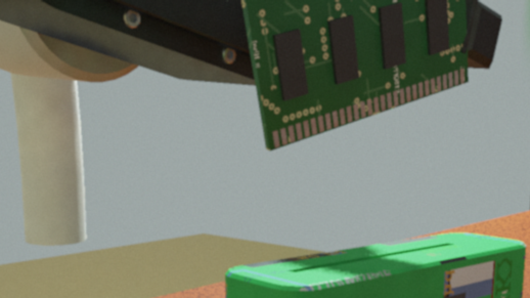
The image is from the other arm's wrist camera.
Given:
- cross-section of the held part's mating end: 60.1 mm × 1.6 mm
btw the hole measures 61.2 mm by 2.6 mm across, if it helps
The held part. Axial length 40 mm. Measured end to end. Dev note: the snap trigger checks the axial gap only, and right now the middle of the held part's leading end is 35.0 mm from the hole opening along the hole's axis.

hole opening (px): [380, 256]

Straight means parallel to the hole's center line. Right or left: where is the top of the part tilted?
left

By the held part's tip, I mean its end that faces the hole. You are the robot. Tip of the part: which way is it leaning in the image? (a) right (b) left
a
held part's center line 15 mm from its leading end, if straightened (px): [377, 47]
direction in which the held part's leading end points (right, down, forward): [0.12, 0.88, 0.46]
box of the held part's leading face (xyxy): [269, 82, 465, 150]

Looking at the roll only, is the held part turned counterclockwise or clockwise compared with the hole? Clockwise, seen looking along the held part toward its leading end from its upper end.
clockwise

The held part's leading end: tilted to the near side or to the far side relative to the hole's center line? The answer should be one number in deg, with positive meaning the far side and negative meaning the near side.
17

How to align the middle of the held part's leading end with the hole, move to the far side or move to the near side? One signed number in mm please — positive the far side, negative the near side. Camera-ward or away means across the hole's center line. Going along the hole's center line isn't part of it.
6.2

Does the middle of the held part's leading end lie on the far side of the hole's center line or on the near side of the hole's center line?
near side
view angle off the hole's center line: 80°
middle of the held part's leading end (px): [375, 113]
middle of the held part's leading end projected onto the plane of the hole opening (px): [370, 260]
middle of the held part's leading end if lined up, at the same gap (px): [385, 114]
